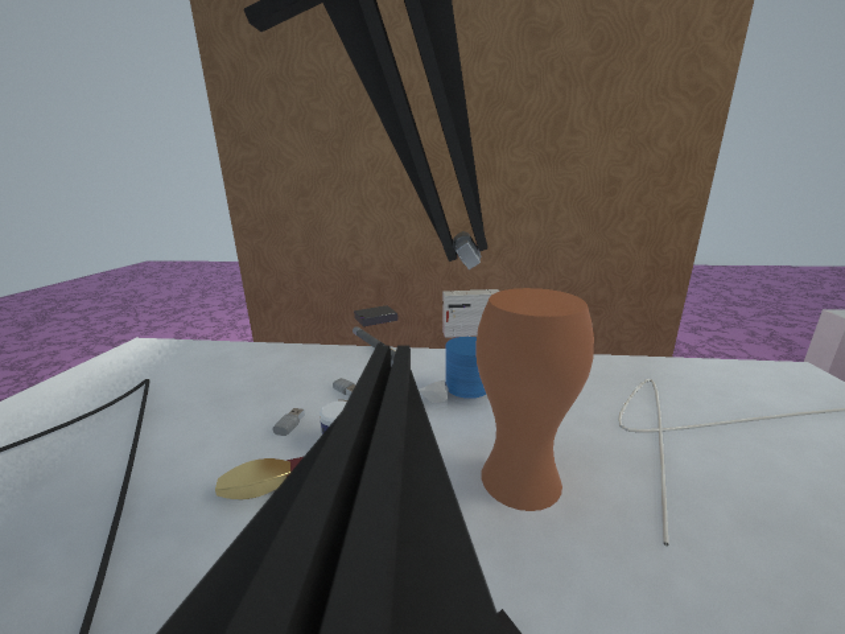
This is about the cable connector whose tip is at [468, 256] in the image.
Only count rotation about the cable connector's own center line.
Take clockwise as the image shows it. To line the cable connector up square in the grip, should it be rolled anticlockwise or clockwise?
Clockwise
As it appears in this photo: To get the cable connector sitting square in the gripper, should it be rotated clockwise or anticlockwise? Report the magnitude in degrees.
Clockwise, 15°
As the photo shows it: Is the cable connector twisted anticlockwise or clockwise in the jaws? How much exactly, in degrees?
Anticlockwise, 15°
